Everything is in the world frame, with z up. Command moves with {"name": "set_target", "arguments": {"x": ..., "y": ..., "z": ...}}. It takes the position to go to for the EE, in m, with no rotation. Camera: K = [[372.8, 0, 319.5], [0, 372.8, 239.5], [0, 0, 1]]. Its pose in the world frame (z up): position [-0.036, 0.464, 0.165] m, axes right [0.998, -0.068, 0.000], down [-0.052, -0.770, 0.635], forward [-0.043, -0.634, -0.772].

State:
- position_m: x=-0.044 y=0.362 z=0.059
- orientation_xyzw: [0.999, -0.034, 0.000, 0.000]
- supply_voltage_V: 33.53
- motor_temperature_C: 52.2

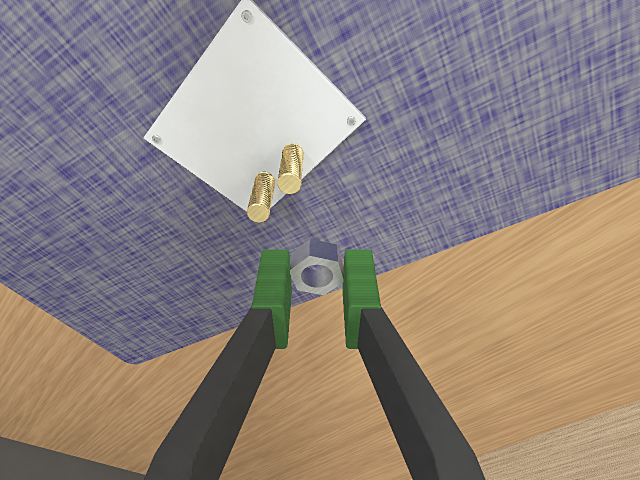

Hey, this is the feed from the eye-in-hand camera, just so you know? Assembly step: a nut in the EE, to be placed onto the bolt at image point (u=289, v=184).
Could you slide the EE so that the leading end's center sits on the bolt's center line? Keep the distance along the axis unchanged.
{"name": "set_target", "arguments": {"x": -0.057, "y": 0.371, "z": 0.059}}
